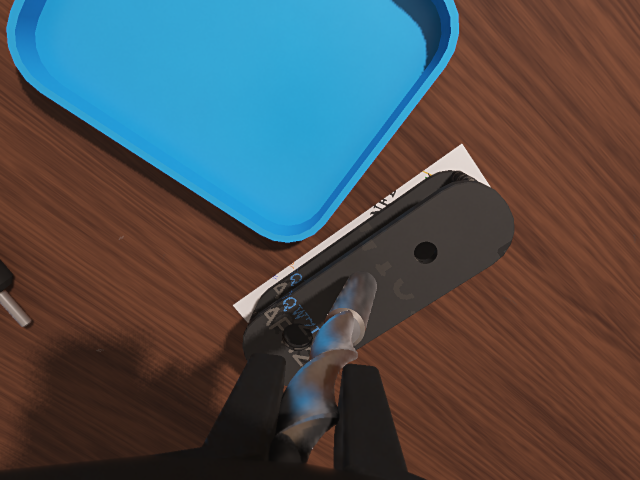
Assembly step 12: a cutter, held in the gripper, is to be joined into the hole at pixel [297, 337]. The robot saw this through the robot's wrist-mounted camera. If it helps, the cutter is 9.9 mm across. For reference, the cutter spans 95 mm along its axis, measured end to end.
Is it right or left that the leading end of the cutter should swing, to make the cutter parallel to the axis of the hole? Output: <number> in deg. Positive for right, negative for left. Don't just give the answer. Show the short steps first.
Leading end at [361, 285]
50 mm back along its center line: [338, 340]
If it were straight, that would be at [371, 370]
The difference has a component of 34.4 px left
At about 4.58 px/mm, that's 34.4 / 4.58 = 7.5 mm
Its back end leans asin(7.5 / 50) = 9° that way, so its leading end points right
Final answer: -9
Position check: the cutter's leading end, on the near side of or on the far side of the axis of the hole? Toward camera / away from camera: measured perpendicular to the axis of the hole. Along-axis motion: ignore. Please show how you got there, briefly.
Leading end at [361, 285], hole at [297, 337]
Gap along the axis ≈ 8.6 mm
Pushed straight in, it lands at [360, 275]
Its miss has a component of 66.1 px to the near side
Scale that way ≈ 2.62 px/mm
Offset = 66.1 / 2.62 = 25.2 mm
Final answer: near side
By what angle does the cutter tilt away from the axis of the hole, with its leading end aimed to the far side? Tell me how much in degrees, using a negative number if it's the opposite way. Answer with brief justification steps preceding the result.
If it were straight, the cutter would be seen about 22° from end-on
It's seen about 15° from end-on
Its back end leans 22 - 15 = 7° to the near side, so its leading end points to the far side
Final answer: +7
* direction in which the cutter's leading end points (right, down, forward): [0.20, -0.16, 0.97]
